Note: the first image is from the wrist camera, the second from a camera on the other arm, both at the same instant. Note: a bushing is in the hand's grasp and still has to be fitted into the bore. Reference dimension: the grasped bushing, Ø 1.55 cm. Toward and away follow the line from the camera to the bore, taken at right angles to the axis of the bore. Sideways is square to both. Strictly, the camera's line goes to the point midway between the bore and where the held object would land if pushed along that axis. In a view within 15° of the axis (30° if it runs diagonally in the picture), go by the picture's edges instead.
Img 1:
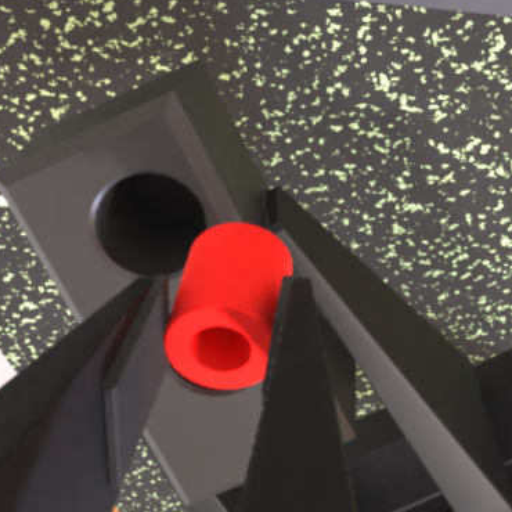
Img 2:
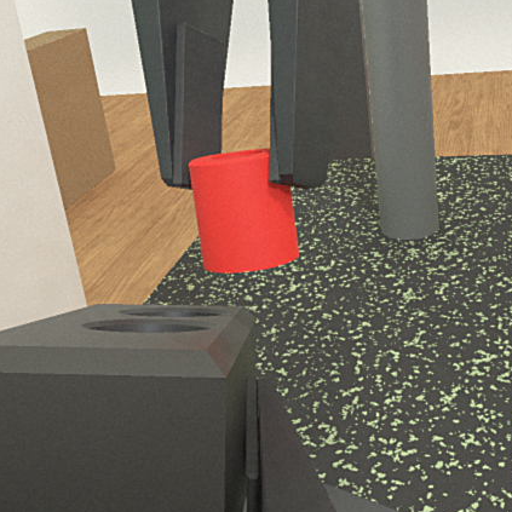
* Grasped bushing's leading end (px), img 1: (240, 264)
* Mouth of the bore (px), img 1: (149, 227)
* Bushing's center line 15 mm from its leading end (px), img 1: (223, 338)
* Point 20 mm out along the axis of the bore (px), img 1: (115, 285)
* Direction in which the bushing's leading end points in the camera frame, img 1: [0.03, -0.46, 0.89]
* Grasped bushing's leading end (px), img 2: (251, 259)
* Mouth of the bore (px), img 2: (175, 311)
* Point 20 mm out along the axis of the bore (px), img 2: (177, 195)
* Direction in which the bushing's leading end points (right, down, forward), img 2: [0.13, 0.98, 0.12]
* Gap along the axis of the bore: 0.92 cm
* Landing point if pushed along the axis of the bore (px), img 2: (250, 317)
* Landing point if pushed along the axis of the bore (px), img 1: (248, 238)
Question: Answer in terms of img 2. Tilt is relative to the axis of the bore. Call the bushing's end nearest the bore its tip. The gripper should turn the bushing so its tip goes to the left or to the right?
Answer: So the tip goes to the left.
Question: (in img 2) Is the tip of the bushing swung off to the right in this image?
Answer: Yes.
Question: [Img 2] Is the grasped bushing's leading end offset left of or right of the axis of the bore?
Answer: Right
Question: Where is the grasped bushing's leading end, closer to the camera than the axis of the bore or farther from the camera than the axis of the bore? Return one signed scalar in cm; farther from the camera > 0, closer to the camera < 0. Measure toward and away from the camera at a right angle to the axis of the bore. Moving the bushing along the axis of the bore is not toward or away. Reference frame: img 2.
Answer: -0.97
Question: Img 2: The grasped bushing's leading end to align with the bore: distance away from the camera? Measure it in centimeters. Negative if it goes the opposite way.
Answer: 0.97
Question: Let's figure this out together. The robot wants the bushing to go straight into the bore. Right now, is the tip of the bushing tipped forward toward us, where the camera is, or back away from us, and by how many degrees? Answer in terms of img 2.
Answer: Back away from us, 12 degrees.
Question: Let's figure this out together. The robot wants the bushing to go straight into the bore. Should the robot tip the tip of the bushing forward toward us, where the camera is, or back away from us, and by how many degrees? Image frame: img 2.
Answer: Forward toward us, 12 degrees.
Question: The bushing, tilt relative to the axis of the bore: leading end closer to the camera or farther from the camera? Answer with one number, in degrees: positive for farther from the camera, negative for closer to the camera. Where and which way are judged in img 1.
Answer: -14
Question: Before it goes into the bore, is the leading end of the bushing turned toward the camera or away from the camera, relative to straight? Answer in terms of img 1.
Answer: toward
